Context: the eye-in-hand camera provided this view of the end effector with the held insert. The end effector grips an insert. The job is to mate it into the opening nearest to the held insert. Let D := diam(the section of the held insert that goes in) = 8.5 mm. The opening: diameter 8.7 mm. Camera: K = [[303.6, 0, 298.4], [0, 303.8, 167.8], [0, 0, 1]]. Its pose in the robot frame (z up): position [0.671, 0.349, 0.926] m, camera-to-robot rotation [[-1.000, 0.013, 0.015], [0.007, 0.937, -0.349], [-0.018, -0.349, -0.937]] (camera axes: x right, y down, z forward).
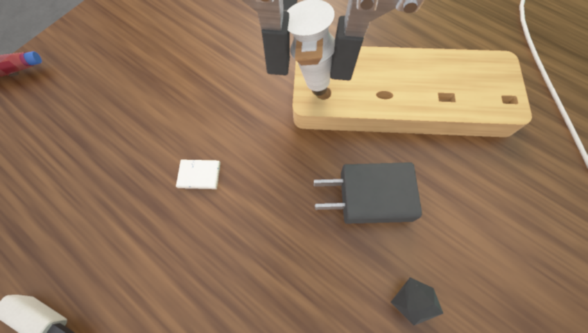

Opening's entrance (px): (323, 92)
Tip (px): (319, 89)
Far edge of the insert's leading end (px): (320, 84)
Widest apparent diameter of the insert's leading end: 15 px
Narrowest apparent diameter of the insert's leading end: 11 px
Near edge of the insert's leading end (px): (318, 95)
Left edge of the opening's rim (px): (315, 92)
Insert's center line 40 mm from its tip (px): (310, 28)
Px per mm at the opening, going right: 1.8
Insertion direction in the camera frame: [0.02, 0.35, 0.94]
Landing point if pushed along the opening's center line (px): (319, 93)
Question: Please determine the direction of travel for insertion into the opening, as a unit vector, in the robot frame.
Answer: [0.00, 0.00, -1.00]
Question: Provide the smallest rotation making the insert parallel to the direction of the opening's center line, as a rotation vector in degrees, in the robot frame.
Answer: [-6, -8, 0]
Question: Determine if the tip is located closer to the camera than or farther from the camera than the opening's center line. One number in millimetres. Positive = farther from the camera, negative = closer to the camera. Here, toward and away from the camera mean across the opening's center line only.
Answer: -0.8
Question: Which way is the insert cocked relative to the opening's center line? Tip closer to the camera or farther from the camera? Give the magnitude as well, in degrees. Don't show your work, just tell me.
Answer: Closer, 5 deg
